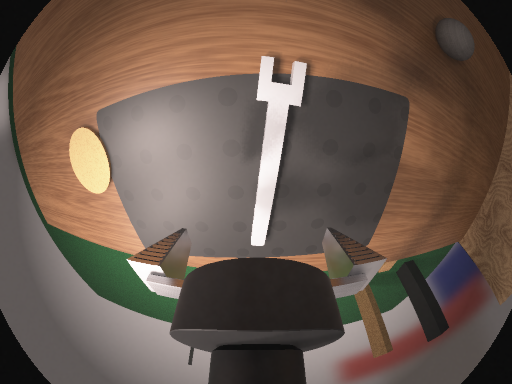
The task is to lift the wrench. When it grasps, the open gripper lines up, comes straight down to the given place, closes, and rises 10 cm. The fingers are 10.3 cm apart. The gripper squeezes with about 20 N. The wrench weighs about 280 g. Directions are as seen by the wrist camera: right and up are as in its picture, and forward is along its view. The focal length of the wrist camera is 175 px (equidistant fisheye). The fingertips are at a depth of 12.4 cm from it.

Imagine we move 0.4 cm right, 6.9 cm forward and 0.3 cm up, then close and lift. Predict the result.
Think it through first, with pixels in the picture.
Open fingertips: (214, 219) and (305, 218)
Their height above the table: 0.4 cm
Way in: clear.
The fingers overlap it by 0.5 cm from their tips.
Width at the pads: 1.8 cm
Once gripped, the pads press on it head-on.
Weight: about 280 g
Center of mass: (270, 159), 7.0 cm horizontally from the middle of where it's gripped
The pads can hold that.
Answer: It's held firmly, and lifts cleanly.
